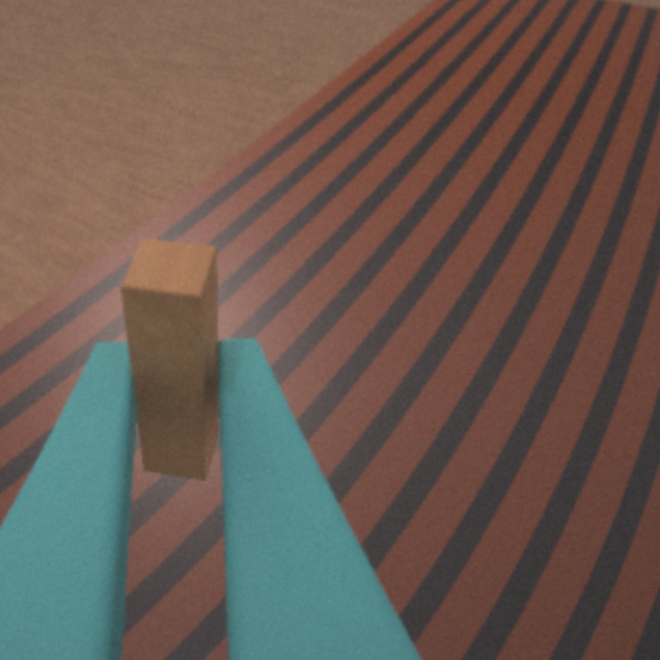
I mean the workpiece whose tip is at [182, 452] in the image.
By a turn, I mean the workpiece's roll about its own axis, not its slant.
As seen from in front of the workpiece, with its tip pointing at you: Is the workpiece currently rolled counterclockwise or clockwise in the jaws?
counterclockwise
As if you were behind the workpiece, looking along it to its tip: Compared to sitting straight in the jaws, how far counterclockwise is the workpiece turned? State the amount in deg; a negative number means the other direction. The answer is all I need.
-13
